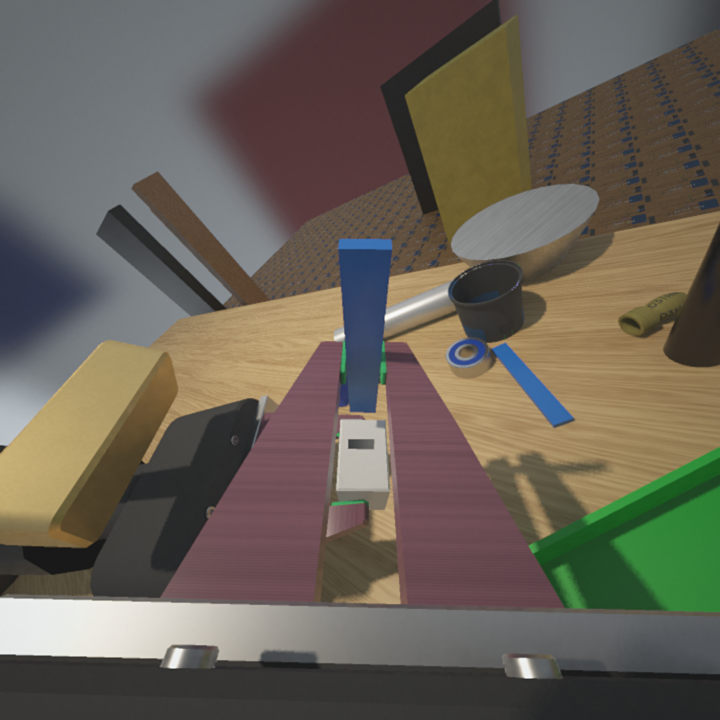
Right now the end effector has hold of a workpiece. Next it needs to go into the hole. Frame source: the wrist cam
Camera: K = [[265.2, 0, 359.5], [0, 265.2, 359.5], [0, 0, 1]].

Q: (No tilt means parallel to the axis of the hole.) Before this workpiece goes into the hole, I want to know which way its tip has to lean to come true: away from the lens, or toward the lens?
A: Toward the lens
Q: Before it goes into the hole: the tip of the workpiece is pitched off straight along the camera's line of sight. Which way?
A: Away from the lens
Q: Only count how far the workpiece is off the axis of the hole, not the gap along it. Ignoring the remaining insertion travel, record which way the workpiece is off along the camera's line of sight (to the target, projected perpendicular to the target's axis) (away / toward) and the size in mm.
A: Away, 9.9 mm
